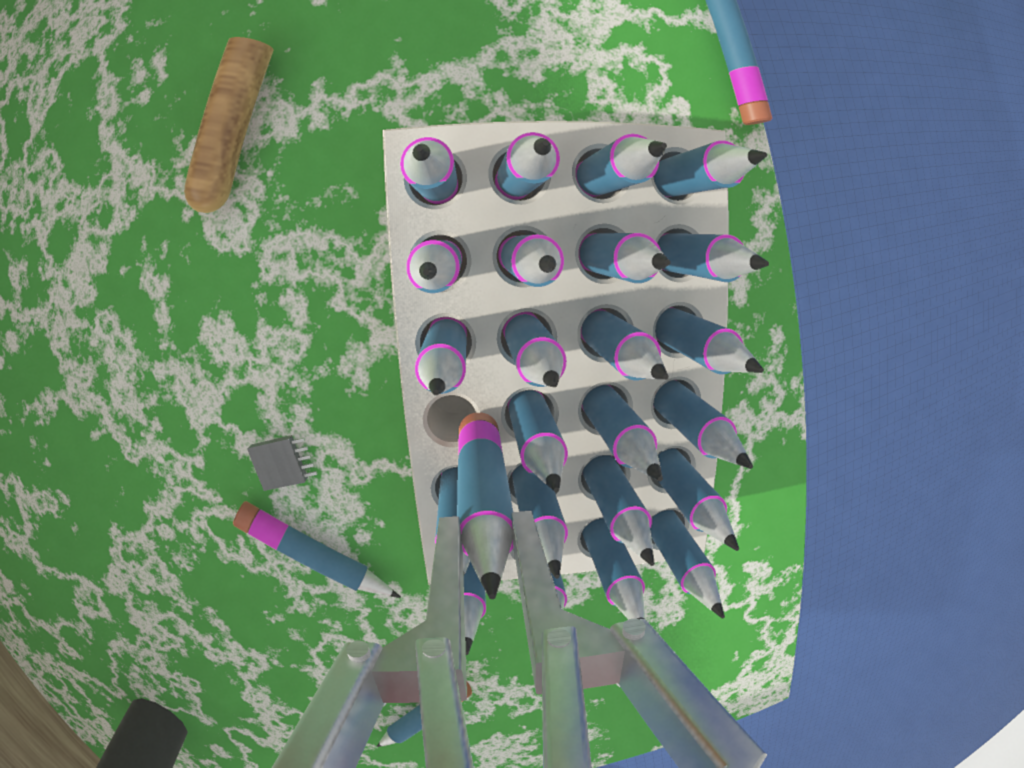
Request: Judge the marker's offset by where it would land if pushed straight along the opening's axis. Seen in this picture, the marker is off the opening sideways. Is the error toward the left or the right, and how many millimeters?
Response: Toward the right, 11.3 mm

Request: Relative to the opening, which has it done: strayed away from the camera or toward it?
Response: away

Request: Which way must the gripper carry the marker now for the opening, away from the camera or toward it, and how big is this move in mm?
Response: Toward the camera, 3.7 mm.
